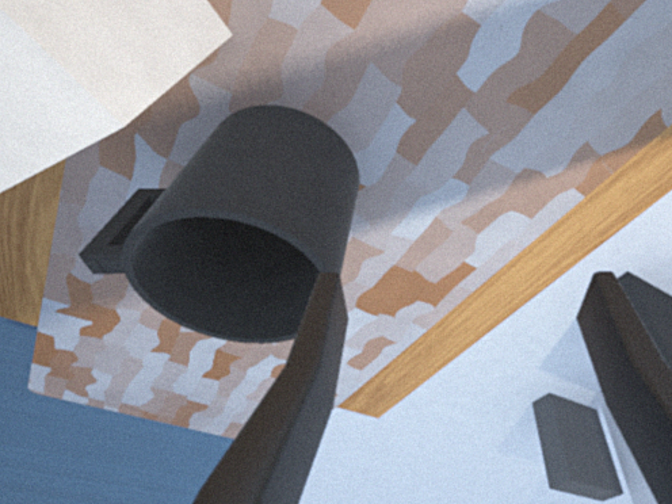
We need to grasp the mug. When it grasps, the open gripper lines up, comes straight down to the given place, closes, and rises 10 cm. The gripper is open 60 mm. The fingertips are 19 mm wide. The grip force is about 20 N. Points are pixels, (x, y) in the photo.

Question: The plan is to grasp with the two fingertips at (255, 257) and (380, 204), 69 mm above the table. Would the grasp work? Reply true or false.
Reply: true
